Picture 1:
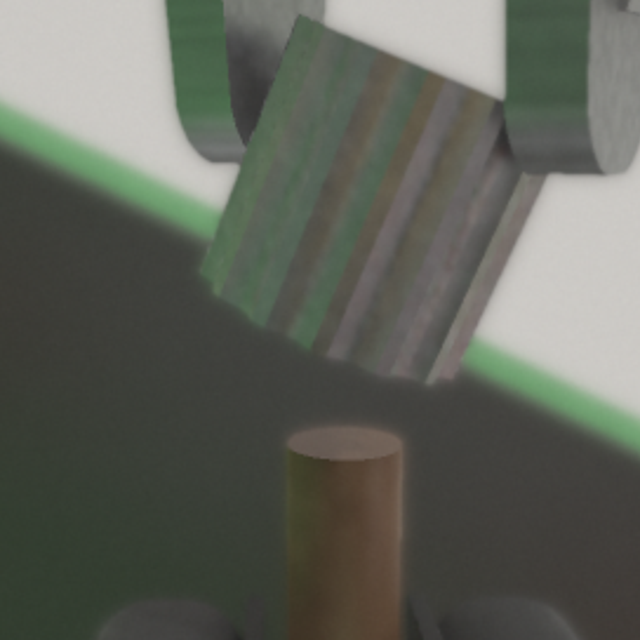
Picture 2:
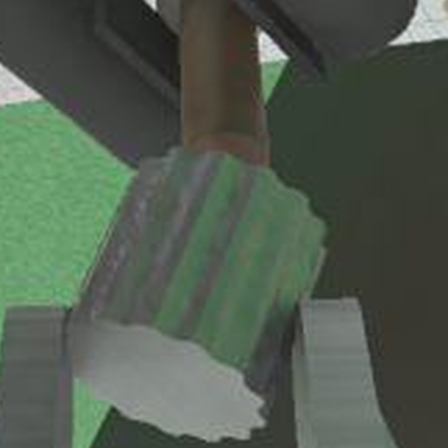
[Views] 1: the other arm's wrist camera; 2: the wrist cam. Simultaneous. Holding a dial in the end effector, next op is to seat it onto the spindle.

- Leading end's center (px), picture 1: (328, 318)
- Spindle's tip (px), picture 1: (344, 442)
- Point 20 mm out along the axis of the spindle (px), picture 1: (347, 119)
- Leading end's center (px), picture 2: (228, 216)
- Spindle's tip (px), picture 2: (226, 164)
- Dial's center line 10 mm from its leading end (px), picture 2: (185, 320)
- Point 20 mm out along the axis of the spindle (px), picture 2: (236, 353)
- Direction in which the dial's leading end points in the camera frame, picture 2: [0.34, -0.84, 0.42]
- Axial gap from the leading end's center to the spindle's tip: 8.3 mm
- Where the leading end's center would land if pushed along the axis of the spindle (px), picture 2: (223, 144)
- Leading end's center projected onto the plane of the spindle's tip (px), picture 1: (327, 452)
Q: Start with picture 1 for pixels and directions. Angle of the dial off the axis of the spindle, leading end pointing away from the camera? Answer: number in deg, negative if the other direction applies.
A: 4.3
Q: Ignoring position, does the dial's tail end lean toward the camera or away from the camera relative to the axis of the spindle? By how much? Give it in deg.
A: 4.3° toward
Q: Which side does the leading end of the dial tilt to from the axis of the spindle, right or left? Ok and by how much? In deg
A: 22.2° left
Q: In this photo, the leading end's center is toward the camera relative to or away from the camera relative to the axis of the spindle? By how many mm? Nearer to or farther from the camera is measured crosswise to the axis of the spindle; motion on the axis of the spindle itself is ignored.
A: 2.1 mm toward
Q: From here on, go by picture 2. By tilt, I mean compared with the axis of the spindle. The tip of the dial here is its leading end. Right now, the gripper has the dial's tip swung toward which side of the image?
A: Right
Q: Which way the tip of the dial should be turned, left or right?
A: It should be turned to the left.
